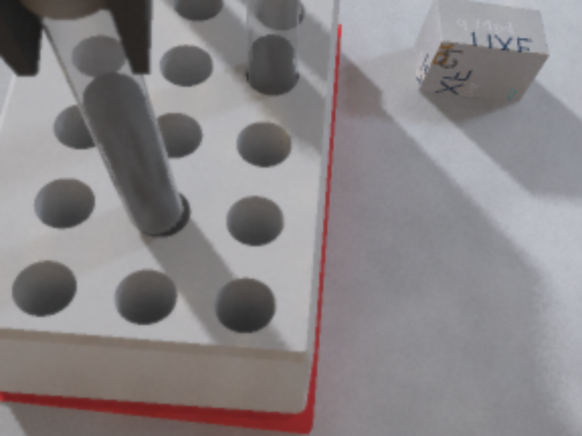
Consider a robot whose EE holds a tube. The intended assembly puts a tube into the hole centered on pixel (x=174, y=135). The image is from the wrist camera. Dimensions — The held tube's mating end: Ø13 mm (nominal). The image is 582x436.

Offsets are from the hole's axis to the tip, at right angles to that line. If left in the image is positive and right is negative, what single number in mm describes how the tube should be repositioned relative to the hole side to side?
-8.0 mm
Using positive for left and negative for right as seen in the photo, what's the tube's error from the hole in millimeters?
+8.0 mm
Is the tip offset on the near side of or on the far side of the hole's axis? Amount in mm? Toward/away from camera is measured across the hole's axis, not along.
22.7 mm to the near side
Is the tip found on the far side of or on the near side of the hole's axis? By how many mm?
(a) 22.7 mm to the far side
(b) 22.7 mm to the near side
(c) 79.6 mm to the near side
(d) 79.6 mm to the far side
b
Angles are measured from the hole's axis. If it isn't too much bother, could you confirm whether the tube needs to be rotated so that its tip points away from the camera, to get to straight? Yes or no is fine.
No
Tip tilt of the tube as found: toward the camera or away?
As found, the tip is tilted 3° away from the camera.
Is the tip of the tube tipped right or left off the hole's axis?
right
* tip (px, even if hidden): (155,211)
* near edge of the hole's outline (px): (179,158)
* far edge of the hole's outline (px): (169,113)
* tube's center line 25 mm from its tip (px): (135,157)
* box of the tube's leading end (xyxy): [131, 190, 180, 233]
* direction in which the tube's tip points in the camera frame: [-0.06, 0.36, 0.93]
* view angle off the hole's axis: 37°
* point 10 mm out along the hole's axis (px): (170,110)
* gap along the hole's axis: 1.8 mm
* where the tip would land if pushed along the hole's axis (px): (156,215)
